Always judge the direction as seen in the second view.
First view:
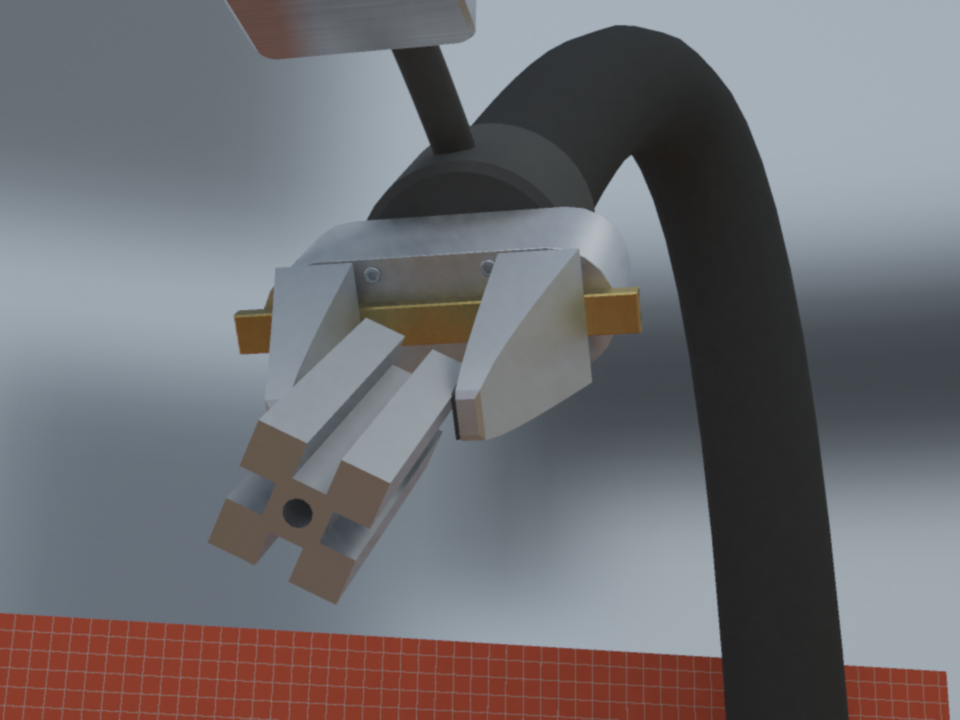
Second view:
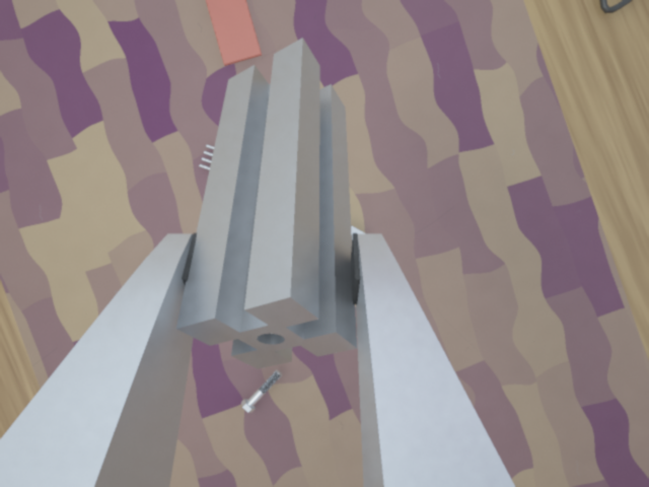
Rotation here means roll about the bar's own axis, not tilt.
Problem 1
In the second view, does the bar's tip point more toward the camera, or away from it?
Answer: Away
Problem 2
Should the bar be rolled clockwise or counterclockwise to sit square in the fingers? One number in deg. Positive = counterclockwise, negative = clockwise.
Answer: -29
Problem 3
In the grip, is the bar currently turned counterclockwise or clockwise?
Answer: Counterclockwise
